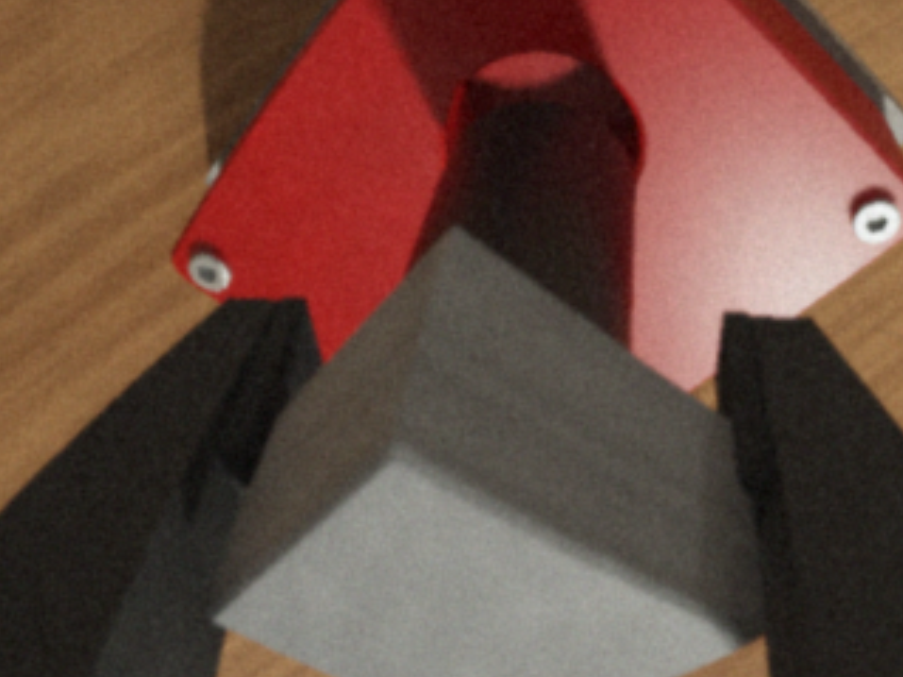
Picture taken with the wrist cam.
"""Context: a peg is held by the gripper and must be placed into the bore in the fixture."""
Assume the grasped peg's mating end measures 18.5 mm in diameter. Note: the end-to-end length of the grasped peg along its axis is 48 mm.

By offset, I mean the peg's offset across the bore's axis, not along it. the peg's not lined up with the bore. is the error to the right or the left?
to the right
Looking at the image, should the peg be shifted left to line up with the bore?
Yes
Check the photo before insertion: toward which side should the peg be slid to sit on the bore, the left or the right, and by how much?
The left, 0.7 mm
